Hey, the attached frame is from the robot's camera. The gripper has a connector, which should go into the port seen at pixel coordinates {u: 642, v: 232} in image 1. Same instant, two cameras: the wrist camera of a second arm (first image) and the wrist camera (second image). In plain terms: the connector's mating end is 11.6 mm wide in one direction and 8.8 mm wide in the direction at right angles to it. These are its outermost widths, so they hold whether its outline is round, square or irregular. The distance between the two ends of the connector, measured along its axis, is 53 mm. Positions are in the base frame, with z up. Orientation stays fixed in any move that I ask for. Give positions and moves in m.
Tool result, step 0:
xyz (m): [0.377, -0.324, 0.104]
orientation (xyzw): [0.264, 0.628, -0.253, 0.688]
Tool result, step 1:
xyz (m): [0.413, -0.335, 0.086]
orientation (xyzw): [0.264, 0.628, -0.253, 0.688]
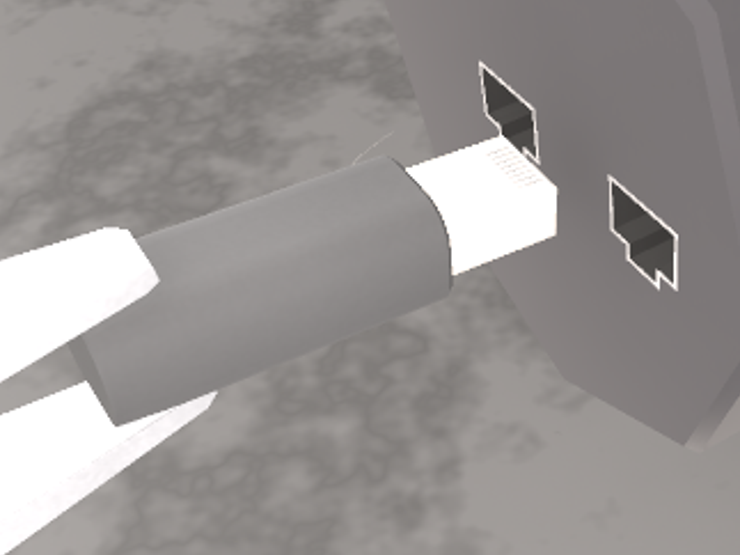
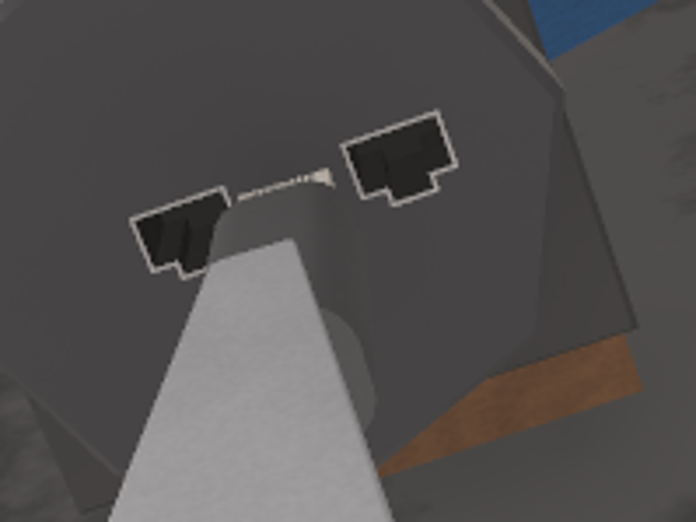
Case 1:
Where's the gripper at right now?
[0.413, -0.335, 0.086]

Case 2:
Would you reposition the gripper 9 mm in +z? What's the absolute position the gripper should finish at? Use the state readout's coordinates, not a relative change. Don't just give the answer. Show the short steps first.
Now at [0.413, -0.335, 0.086]
Move by [0.000, 0.000, 0.009]
x: 0.413 + 0.000 = 0.413
y: -0.335 + 0.000 = -0.335
z: 0.086 + 0.009 = 0.095
Answer: [0.413, -0.335, 0.095]

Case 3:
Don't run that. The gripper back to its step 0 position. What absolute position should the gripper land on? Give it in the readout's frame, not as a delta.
[0.377, -0.324, 0.104]
